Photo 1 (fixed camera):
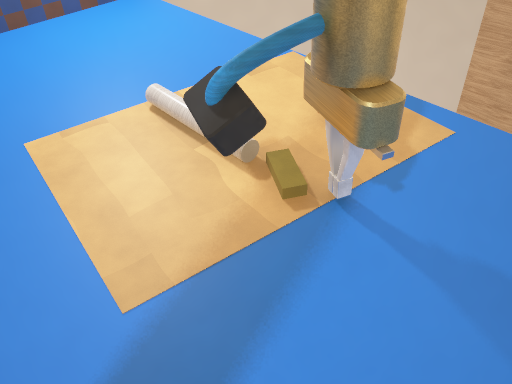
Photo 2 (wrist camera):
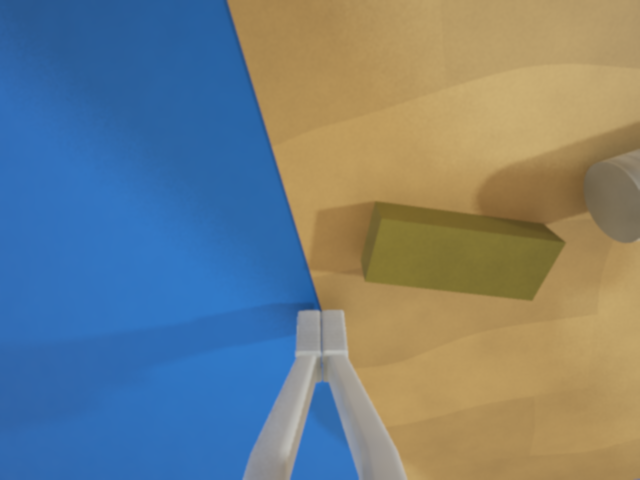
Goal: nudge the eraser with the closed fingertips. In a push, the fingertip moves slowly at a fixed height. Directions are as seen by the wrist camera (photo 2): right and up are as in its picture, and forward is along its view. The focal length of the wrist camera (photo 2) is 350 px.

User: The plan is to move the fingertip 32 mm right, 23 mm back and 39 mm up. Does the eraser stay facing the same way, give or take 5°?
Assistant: No.

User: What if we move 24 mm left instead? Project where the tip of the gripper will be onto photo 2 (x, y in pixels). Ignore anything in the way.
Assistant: [256, 324]

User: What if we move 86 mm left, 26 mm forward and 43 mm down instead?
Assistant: [131, 404]

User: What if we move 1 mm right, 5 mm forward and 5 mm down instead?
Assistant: [323, 334]
